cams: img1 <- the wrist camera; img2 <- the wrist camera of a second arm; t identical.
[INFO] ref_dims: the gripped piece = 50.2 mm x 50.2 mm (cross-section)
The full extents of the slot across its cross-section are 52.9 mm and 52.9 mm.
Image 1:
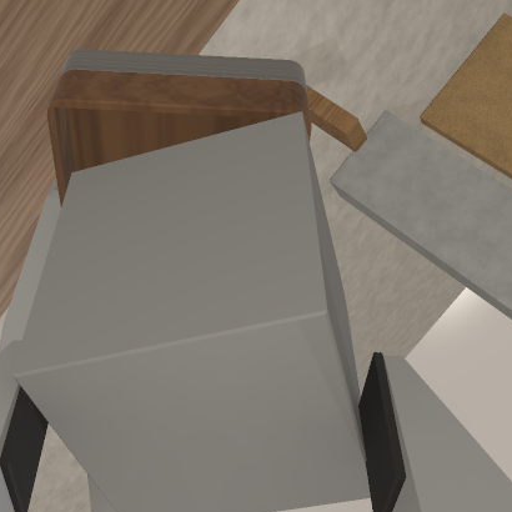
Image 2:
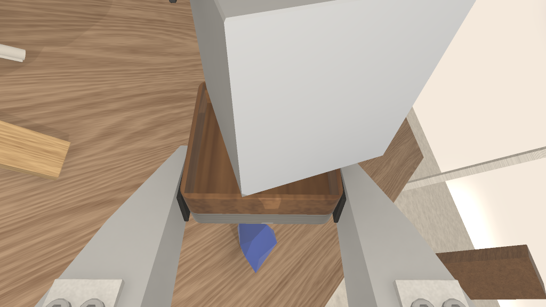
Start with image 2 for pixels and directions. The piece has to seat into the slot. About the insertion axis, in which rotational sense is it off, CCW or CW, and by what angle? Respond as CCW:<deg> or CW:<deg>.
CCW:19
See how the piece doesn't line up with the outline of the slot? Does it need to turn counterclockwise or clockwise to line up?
clockwise
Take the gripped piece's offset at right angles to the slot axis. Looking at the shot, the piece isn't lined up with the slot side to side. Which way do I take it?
Left
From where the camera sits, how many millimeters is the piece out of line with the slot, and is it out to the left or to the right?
9.3 mm, to the right
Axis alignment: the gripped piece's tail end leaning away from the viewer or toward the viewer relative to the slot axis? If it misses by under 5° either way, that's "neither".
neither
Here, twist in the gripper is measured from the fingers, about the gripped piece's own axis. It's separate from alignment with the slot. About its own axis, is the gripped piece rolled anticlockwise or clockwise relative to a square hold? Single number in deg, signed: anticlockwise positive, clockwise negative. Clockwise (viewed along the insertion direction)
19
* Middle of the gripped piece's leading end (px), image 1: (218, 236)
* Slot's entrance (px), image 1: (180, 216)
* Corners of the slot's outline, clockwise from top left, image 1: (53, 107), (304, 119), (279, 302), (80, 294)
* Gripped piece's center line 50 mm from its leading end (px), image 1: (212, 402)
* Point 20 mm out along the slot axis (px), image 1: (174, 271)
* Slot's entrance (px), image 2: (263, 132)
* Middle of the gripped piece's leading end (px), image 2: (288, 120)
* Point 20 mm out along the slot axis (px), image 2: (263, 96)
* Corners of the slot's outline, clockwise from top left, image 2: (203, 82), (324, 85), (339, 195), (184, 193)
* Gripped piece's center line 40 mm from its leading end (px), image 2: (300, 19)
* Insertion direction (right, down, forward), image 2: [-0.04, 0.55, 0.84]
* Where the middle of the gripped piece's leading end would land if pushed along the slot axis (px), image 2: (287, 132)
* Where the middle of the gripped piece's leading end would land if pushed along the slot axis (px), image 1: (219, 217)
